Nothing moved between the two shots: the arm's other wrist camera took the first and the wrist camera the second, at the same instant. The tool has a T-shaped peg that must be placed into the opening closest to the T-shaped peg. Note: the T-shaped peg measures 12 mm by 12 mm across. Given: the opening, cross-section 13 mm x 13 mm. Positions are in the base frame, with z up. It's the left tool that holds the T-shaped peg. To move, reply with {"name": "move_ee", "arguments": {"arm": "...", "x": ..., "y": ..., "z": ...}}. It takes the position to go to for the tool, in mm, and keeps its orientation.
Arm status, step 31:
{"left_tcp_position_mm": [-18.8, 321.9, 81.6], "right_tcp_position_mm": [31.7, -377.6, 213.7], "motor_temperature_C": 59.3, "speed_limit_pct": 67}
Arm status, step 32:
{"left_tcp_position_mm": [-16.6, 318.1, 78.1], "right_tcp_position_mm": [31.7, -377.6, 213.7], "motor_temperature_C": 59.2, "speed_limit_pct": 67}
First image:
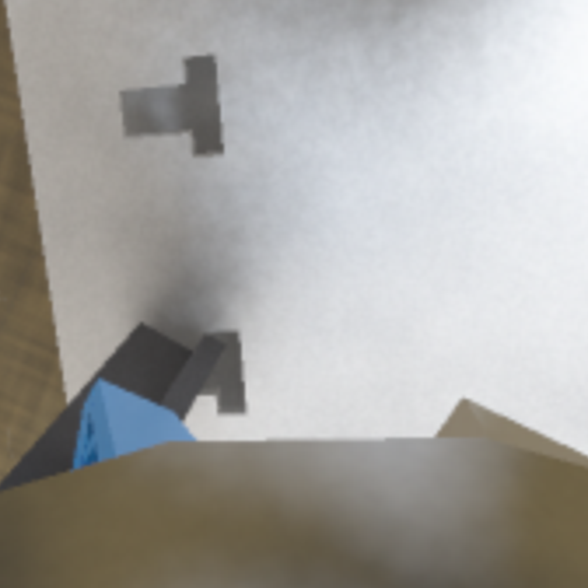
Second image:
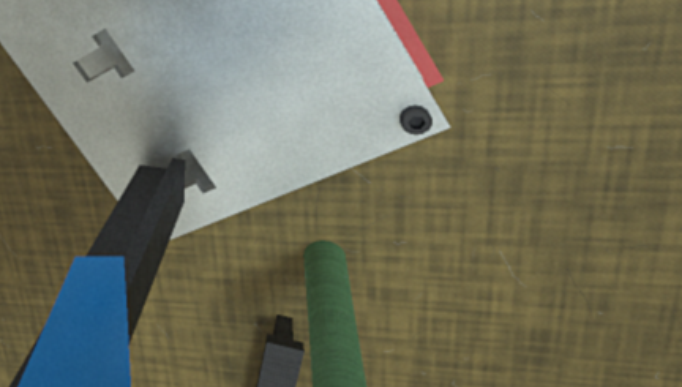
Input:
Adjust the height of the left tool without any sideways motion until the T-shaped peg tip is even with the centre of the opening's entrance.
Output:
{"name": "move_ee", "arguments": {"arm": "left", "x": -16.6, "y": 318.1, "z": 75.9}}
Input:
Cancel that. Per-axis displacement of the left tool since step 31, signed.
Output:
[2.2, -3.8, -3.5]
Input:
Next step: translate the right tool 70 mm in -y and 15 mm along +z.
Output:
{"name": "move_ee", "arguments": {"arm": "right", "x": 31.7, "y": -447.6, "z": 228.7}}
